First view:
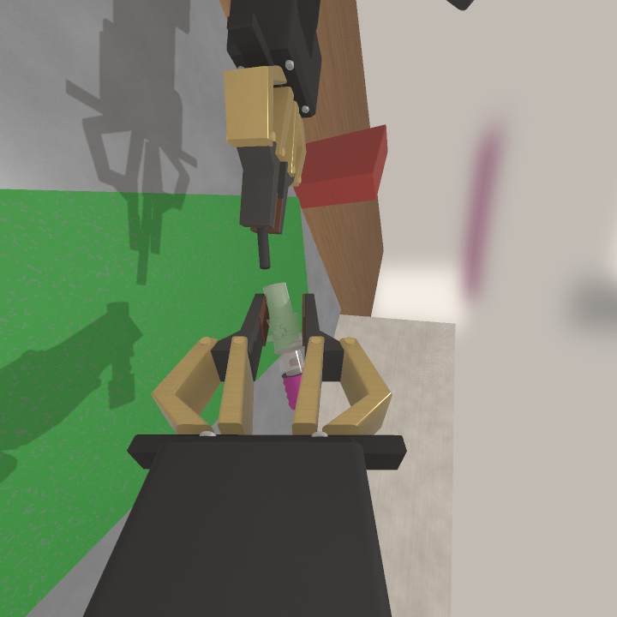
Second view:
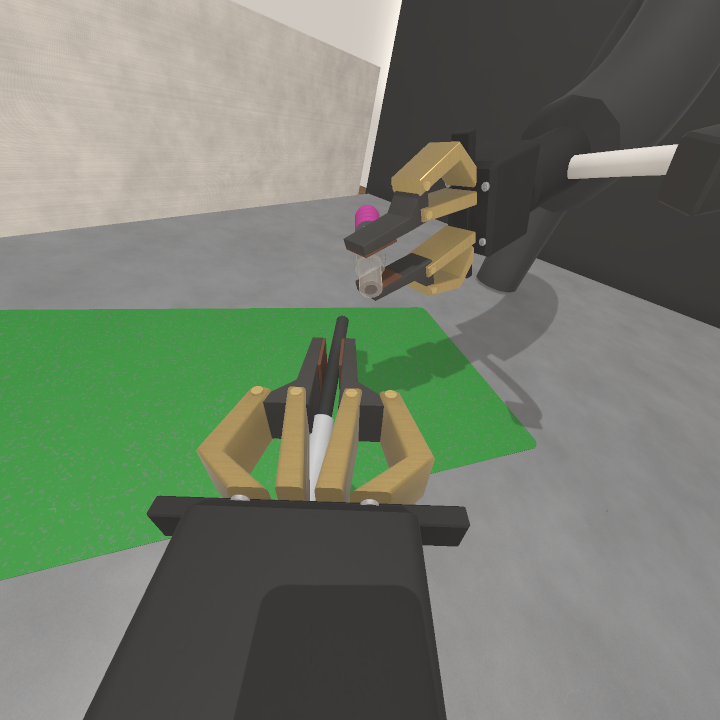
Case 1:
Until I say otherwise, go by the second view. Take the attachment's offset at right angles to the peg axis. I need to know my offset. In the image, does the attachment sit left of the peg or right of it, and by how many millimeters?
Right of it, 13.4 mm
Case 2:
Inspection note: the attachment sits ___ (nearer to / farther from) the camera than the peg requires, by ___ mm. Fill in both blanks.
Nearer to, 13.0 mm
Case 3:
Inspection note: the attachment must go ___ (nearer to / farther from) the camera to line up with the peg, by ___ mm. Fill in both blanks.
Farther from, 13.0 mm
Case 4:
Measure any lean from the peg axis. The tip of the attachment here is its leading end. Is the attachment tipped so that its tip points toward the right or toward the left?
Its tip points toward the right.
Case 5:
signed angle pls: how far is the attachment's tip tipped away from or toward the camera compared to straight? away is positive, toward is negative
+6.6°
